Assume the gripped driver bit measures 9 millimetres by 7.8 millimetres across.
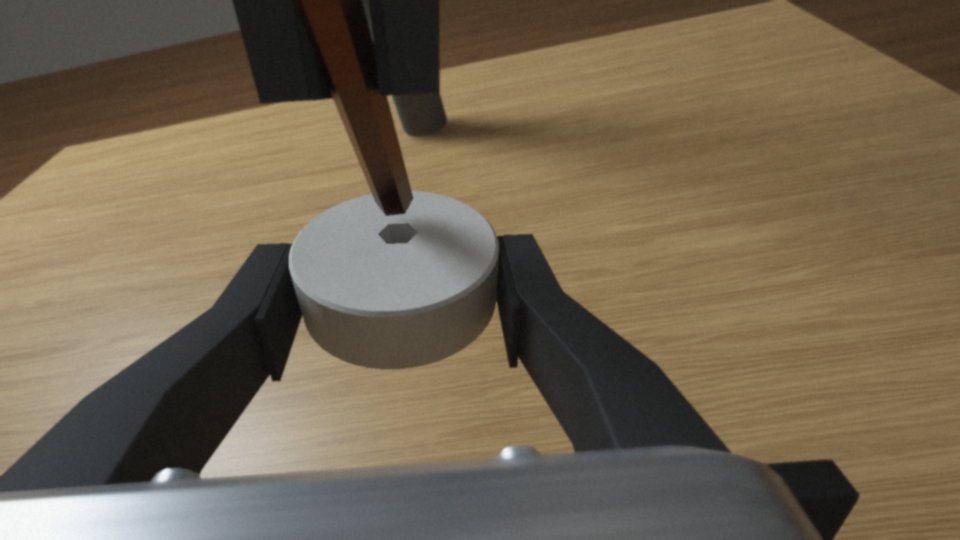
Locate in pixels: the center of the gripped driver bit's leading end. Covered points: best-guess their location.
(394, 201)
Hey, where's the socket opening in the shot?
(397, 233)
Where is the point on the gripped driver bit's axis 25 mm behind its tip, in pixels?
(374, 140)
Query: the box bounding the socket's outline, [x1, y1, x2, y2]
[378, 223, 416, 243]
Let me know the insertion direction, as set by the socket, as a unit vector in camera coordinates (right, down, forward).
[-0.01, 0.78, 0.63]
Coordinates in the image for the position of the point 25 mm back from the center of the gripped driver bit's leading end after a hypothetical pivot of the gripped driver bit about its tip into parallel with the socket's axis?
(384, 96)
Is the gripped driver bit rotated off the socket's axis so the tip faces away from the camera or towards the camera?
away
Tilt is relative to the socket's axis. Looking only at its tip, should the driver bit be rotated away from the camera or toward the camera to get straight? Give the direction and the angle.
Toward the camera, 30°
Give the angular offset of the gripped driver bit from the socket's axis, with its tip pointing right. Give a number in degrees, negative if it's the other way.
6
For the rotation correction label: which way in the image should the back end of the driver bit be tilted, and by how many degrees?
Right, 6°
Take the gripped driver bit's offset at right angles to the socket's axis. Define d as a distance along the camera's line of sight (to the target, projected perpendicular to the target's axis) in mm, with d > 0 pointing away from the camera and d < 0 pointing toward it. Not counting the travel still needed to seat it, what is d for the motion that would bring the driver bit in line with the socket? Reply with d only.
-7.9
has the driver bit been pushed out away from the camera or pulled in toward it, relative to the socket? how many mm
pushed out away from the camera, 7.9 mm
